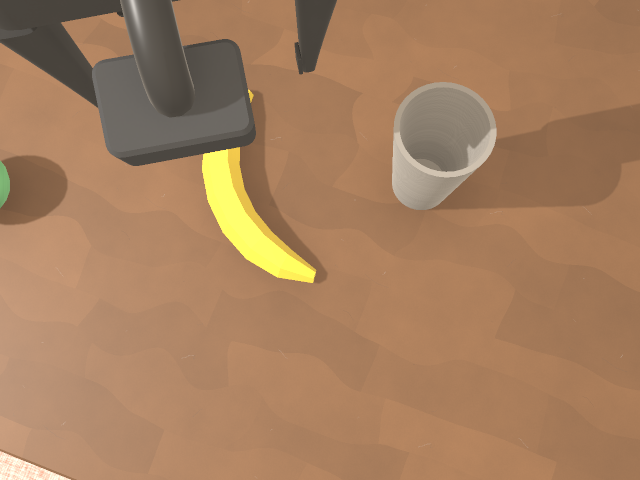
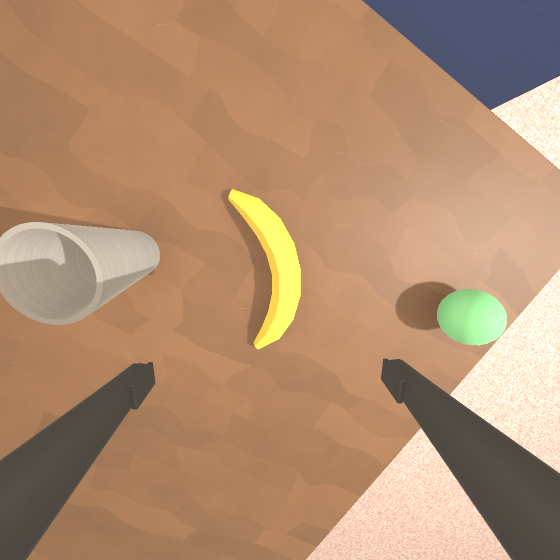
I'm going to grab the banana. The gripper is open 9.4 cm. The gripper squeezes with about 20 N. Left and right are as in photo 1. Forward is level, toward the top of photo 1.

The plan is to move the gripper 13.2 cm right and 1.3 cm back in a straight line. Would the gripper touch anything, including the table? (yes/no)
no
